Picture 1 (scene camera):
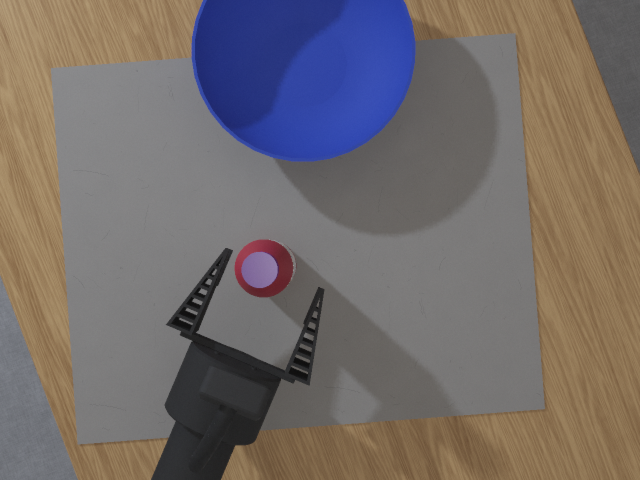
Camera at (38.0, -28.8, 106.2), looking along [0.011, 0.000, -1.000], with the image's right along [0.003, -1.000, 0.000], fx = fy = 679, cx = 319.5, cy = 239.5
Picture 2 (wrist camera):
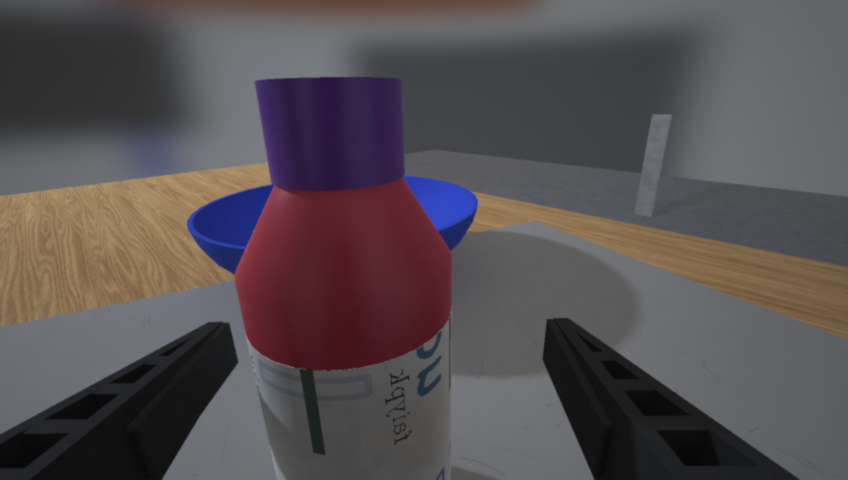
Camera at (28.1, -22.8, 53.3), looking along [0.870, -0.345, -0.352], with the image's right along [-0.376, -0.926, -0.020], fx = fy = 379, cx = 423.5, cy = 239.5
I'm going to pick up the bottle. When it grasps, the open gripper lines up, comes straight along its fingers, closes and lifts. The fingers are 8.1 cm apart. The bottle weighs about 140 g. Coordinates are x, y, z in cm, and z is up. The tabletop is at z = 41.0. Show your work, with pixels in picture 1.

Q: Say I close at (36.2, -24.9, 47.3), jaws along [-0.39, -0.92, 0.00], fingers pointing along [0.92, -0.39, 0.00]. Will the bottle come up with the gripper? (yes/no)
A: Open fingertips: (232, 250) and (318, 287)
Their height above the table: 6.3 cm
Way in: clear.
The fingers overlap it by 2.6 cm from their tips.
Width at the pads: 4.7 cm
Once gripped, the pads press on it head-on.
Weight: about 140 g
Center of mass: (266, 267)
The pads can hold that.
Answer: yes
